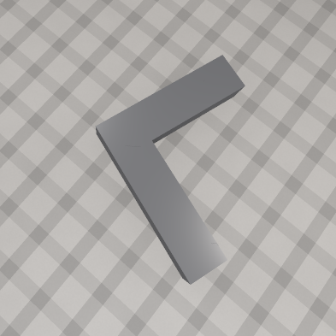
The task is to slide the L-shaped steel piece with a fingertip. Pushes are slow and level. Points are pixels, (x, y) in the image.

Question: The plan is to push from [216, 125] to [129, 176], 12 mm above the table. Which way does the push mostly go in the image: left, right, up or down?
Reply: left

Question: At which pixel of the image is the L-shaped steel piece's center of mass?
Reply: [168, 153]

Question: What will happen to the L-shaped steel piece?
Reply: It slides along with almost no turn.
